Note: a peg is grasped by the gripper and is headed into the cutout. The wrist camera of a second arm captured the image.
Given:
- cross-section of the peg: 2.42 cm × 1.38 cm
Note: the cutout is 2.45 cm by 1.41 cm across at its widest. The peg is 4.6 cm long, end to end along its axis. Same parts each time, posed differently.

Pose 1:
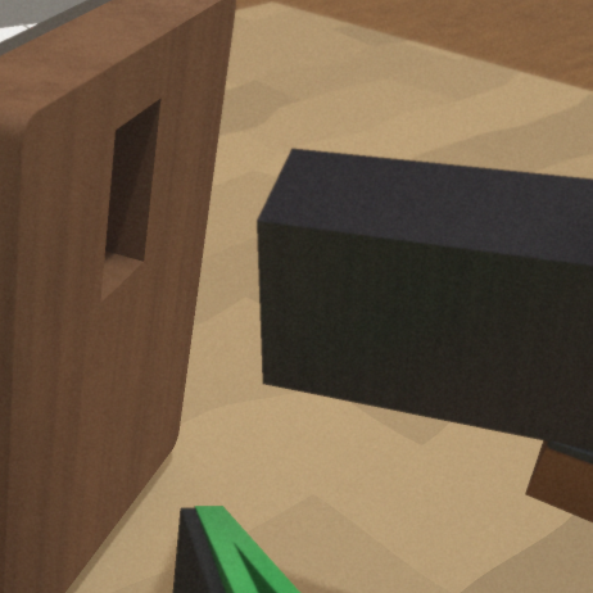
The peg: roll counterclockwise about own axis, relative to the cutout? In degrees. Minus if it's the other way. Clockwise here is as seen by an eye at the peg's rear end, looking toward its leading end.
14
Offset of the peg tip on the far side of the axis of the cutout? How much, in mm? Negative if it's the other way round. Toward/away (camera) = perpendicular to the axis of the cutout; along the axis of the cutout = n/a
-10.1
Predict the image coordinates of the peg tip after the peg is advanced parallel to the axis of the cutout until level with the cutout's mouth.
x=96, y=220

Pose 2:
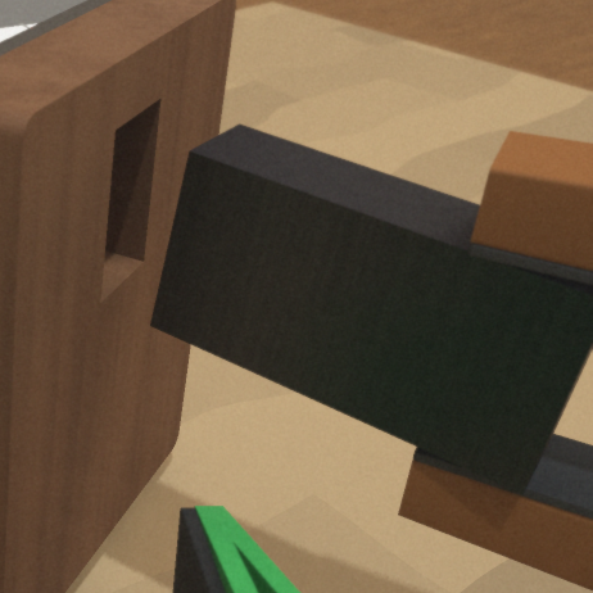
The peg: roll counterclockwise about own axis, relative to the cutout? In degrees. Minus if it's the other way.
-3
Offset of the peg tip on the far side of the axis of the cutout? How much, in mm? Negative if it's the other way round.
-2.2
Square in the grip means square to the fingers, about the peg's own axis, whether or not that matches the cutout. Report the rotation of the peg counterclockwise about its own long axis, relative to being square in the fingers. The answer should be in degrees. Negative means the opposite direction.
-3
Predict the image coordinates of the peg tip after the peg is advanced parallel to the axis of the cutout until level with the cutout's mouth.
x=123, y=207

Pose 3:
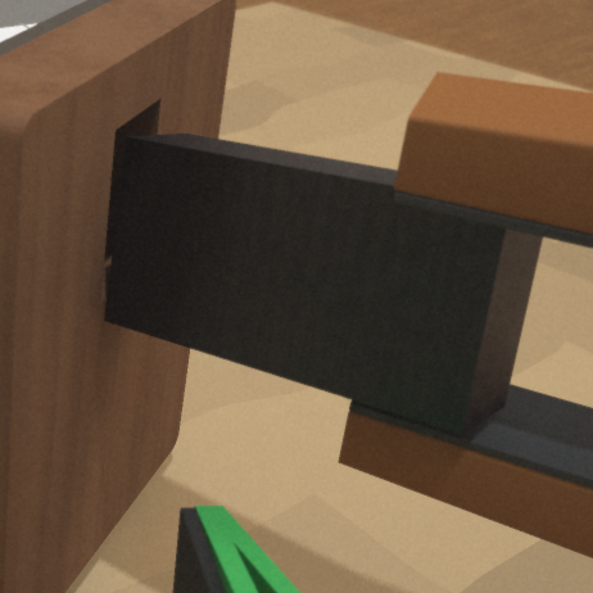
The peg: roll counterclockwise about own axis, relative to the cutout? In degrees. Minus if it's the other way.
-14
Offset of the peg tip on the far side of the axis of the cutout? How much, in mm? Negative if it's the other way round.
1.2
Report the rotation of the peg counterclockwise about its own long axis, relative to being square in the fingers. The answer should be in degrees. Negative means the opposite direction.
-19
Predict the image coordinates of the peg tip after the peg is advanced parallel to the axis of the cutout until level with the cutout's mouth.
x=128, y=221

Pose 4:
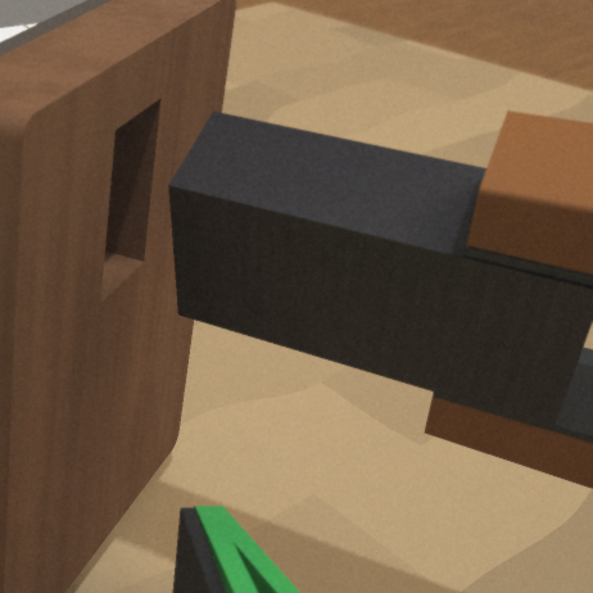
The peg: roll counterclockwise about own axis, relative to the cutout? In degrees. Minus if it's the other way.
22
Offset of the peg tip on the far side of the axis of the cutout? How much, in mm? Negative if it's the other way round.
0.0
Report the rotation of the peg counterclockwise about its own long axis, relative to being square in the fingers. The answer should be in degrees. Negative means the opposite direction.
0
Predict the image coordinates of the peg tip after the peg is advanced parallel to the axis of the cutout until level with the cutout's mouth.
x=130, y=200

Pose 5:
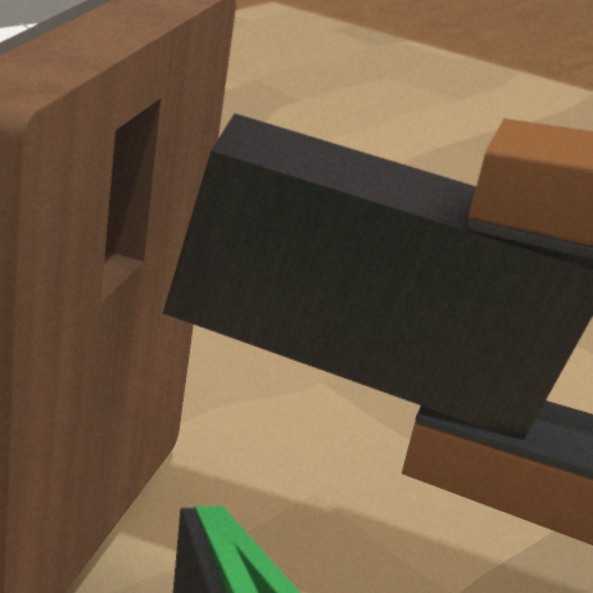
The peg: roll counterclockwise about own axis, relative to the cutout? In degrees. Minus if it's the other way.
0
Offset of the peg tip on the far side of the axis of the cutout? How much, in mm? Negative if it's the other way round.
3.4
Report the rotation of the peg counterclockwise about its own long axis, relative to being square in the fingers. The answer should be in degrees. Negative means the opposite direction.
1
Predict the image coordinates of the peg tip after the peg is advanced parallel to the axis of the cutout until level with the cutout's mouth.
x=140, y=199

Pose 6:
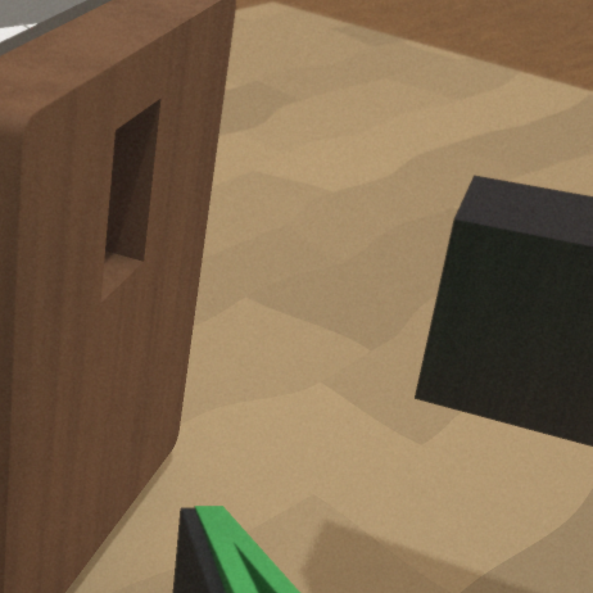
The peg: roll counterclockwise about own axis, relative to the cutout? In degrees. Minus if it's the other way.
1
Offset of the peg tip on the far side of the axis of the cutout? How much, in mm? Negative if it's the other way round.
5.4
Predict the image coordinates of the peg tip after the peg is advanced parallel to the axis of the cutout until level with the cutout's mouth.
x=142, y=209

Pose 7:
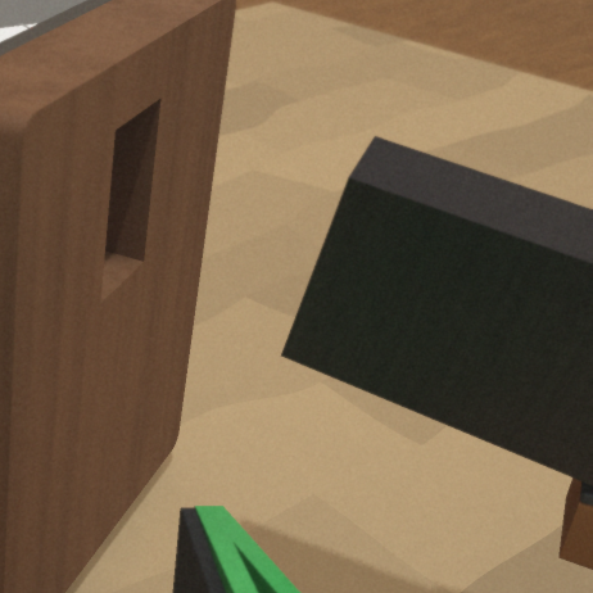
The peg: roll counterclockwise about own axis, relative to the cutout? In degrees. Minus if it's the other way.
0
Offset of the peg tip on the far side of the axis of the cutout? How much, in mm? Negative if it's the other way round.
-5.0
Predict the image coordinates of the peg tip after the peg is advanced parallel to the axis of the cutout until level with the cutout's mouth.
x=118, y=193

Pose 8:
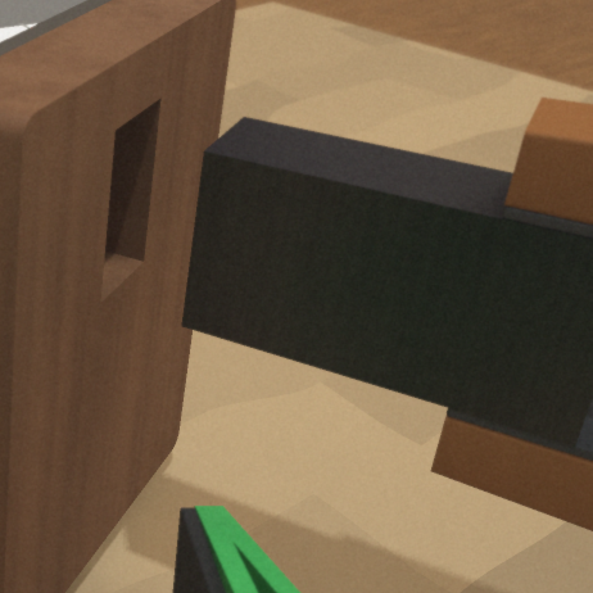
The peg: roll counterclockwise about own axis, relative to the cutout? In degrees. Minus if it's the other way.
0
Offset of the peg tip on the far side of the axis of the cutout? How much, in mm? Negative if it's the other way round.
0.0
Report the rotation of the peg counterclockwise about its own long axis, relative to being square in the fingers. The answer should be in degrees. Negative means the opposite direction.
0
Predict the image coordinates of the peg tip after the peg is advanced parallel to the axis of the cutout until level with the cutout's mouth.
x=130, y=201
